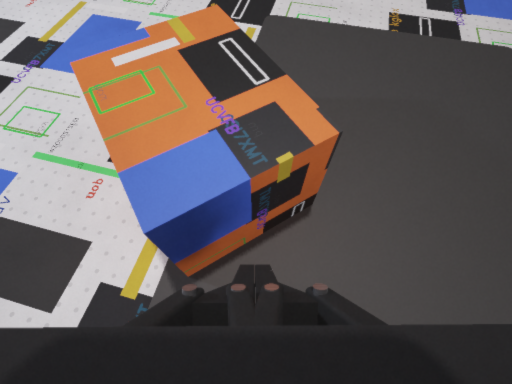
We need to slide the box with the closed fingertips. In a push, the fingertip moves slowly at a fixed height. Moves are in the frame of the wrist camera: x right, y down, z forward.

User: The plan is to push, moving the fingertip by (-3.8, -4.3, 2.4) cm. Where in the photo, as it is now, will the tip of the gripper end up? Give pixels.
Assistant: (178, 187)

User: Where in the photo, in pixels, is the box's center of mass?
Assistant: (202, 136)

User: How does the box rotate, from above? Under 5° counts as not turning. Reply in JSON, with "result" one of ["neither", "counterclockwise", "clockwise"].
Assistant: {"result": "clockwise"}

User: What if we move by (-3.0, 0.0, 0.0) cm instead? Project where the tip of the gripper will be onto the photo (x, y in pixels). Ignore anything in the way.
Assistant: (182, 290)

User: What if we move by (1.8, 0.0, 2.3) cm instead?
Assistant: (290, 273)

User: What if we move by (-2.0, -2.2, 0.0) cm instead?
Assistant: (205, 236)

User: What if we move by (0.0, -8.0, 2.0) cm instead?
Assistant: (255, 110)

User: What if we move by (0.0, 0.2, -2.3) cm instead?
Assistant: (254, 321)

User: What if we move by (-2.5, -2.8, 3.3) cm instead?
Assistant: (208, 215)
